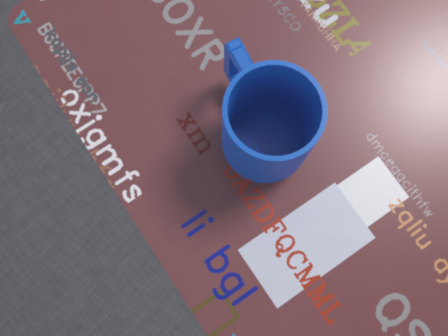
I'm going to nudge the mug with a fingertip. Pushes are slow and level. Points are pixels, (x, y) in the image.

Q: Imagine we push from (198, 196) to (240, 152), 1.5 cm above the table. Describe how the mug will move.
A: It slides along with almost no turn.
